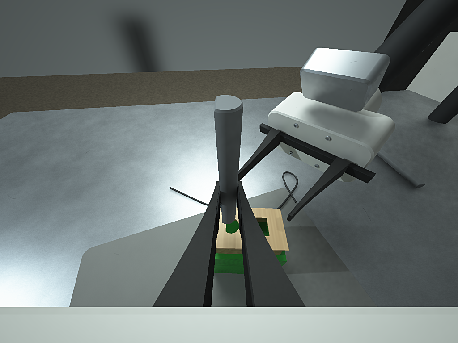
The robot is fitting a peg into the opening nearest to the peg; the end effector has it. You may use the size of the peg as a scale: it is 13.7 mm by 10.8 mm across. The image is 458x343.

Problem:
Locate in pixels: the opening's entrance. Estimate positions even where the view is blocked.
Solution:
[231, 225]
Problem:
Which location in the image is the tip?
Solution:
[227, 216]
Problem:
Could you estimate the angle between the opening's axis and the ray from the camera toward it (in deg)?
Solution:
25°
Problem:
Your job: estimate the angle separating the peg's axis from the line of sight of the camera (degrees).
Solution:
25°
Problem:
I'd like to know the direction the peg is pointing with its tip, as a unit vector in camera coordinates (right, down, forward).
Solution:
[0.00, 0.66, 0.75]
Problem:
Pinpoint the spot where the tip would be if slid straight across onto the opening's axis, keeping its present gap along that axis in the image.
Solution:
[231, 213]
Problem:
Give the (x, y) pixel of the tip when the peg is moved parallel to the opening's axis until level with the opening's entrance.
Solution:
[227, 228]
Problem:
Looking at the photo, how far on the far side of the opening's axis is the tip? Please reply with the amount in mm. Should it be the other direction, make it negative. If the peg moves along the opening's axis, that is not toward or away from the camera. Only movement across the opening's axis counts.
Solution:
-2.7
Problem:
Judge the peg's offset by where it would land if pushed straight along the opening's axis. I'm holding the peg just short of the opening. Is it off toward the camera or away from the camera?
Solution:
It's off toward the camera.
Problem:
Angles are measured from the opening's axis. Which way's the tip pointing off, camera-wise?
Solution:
Away from the camera.
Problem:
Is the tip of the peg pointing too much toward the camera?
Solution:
No
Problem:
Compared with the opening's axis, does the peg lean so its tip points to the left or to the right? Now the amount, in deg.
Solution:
0°
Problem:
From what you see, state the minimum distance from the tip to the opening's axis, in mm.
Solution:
4.4 mm
